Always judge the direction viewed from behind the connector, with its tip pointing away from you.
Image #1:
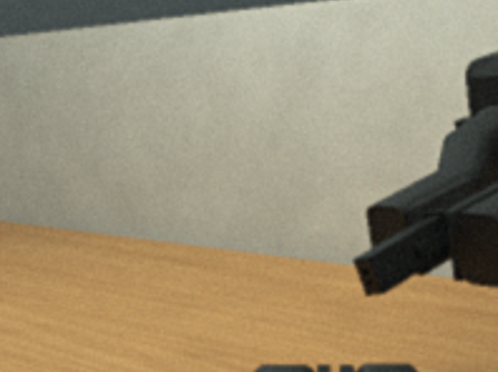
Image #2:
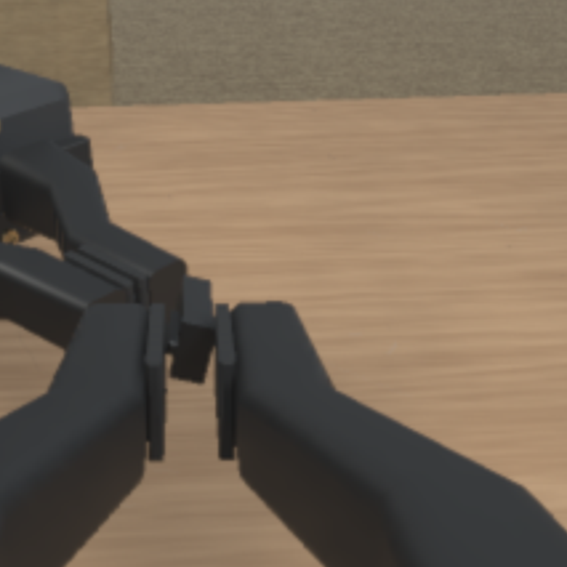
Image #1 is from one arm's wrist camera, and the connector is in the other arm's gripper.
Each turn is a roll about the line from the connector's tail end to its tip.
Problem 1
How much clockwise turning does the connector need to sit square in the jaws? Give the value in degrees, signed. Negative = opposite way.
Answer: -14
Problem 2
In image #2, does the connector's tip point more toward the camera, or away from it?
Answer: away
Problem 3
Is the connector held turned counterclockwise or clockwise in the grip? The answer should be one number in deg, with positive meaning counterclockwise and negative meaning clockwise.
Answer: -14
